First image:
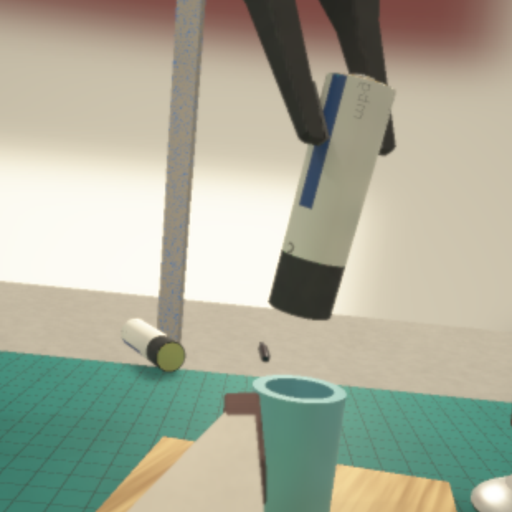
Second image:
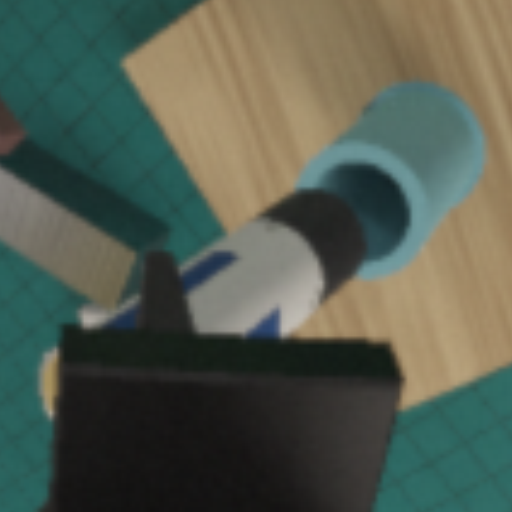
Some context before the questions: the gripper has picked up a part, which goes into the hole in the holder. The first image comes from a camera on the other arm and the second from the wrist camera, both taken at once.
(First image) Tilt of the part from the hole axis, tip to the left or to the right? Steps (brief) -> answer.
Tip at (298, 310)
50 mm back along its center line: (342, 152)
If it were straight, that would be at (318, 148)
The difference has a component of 24.4 px to the right
At about 3.33 px/mm, that's 24.4 / 3.33 = 7.3 mm
Its rear end leans asin(7.3 / 50) = 8° that way, so its tip points to the left
Answer: Left

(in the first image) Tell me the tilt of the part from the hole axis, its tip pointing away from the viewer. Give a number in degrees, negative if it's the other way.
3
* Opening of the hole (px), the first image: (299, 388)
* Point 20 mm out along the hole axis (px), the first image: (306, 330)
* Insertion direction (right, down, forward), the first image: [-0.09, 0.96, 0.27]
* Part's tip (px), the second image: (319, 236)
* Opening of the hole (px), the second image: (359, 212)
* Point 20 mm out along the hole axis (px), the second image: (328, 244)
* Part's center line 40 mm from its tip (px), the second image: (204, 324)
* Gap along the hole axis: 26.8 mm
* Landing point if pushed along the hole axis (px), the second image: (362, 193)
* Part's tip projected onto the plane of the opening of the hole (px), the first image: (289, 389)

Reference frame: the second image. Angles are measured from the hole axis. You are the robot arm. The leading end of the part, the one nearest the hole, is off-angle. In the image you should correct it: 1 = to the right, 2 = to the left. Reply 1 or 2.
2

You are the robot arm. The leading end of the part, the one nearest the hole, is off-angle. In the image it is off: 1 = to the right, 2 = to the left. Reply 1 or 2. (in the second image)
1

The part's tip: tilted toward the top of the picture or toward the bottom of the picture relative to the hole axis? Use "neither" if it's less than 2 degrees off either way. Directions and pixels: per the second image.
Up

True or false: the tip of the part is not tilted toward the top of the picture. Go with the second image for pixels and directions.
False
